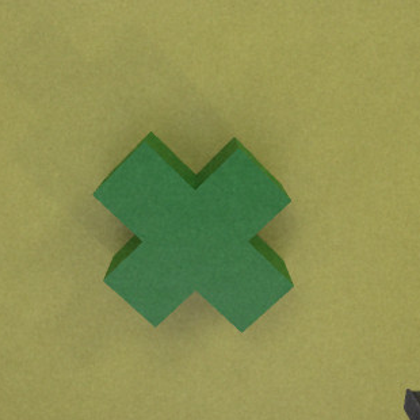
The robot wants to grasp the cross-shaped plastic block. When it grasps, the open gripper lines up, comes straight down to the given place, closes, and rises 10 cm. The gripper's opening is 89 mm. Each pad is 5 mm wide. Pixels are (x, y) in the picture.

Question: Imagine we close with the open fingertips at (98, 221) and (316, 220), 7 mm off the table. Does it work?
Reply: Yes.
